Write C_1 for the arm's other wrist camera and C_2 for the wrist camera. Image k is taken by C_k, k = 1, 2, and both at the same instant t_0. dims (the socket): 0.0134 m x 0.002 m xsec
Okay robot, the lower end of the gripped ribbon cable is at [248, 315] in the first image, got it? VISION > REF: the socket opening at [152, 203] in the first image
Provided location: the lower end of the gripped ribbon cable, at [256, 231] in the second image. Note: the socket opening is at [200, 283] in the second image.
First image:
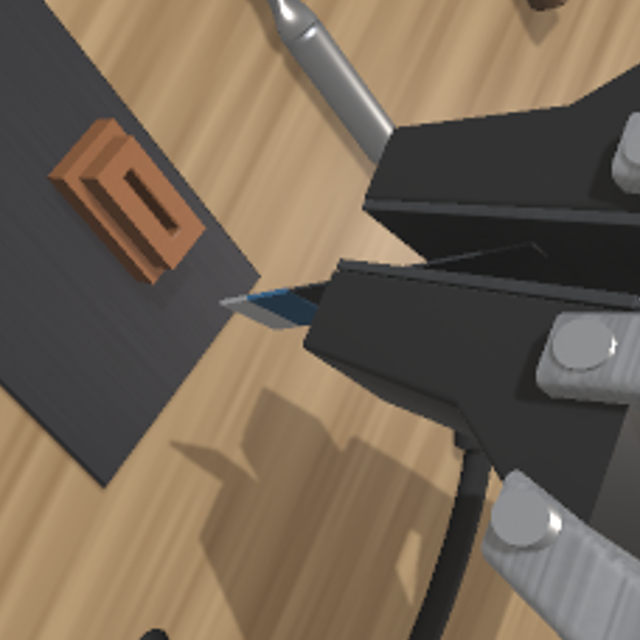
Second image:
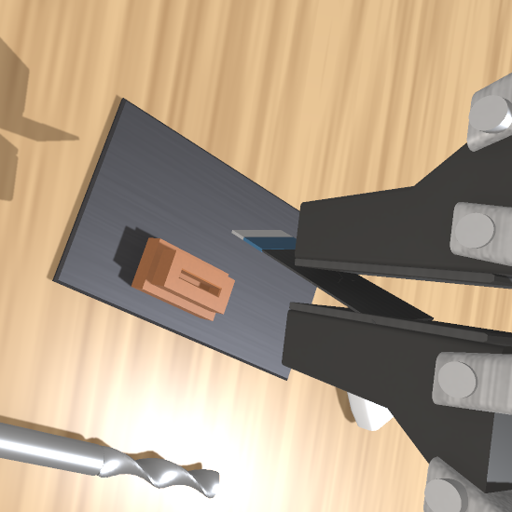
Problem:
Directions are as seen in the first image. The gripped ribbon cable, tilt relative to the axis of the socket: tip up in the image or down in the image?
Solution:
Down

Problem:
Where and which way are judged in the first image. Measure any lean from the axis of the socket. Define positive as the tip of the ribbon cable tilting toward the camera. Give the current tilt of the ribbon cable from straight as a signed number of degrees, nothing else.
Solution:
12

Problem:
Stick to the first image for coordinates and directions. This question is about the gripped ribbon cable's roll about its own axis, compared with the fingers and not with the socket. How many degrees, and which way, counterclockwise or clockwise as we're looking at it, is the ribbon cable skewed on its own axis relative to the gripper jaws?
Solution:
8 degrees counterclockwise

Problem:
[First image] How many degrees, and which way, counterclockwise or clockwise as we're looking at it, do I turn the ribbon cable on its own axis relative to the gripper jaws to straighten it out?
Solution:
8 degrees clockwise

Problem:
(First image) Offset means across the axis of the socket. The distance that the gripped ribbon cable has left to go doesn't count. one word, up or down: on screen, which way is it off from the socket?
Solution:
down

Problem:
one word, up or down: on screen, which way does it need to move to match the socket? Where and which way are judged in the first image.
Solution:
up

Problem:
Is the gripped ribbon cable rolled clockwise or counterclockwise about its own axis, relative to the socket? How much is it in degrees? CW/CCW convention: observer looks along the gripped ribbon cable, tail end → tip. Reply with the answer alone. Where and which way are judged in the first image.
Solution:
Counterclockwise, 24°

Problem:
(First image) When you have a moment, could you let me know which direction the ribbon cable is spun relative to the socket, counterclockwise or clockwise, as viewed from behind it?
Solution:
Counterclockwise
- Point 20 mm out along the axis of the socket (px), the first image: [242, 209]
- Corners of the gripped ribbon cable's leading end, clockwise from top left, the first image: [220, 300], [275, 325], [275, 330], [220, 305]
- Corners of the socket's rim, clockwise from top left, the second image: [182, 269], [220, 288], [218, 296], [179, 277]
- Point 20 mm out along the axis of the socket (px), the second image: [263, 292]
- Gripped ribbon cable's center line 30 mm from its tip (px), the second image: [366, 297]
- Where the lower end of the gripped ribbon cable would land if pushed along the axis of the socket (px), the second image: [186, 228]
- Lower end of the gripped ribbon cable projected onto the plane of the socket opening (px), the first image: [148, 295]

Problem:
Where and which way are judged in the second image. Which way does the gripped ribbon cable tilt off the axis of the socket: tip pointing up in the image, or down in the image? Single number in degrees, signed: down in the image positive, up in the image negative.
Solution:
-21
